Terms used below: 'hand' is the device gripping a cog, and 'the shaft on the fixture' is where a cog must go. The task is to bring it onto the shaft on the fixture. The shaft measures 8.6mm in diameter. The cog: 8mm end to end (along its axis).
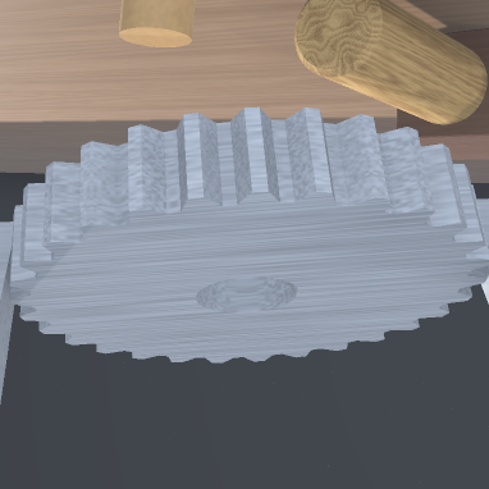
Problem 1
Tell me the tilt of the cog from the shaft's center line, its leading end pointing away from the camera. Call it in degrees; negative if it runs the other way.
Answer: +21

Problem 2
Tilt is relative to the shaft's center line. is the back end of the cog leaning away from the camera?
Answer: no

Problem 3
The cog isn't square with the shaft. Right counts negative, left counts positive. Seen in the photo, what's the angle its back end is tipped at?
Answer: -7°

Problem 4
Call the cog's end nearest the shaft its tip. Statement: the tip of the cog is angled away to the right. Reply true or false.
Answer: false

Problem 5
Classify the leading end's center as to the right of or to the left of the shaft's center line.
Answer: right

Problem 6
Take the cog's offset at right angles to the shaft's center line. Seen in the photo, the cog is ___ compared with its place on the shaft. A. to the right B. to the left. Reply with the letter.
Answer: A

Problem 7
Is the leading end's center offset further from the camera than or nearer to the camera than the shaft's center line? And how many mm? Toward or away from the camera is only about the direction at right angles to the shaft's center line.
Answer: nearer, 1.1 mm

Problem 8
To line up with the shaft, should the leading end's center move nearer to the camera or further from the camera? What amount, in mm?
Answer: further, 1.1 mm
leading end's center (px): (240, 224)
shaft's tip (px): (155, 37)
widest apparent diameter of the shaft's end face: 73 px
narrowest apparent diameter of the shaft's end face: 19 px
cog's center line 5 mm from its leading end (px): (244, 267)
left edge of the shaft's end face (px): (118, 35)
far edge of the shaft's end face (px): (156, 47)
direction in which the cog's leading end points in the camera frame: [-0.03, -0.84, 0.54]
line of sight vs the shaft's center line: 75°
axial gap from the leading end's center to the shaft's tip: 20.7 mm
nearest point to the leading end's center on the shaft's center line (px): (139, 216)
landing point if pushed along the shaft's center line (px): (252, 42)
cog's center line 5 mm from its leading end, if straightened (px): (237, 270)
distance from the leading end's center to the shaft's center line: 11.3 mm
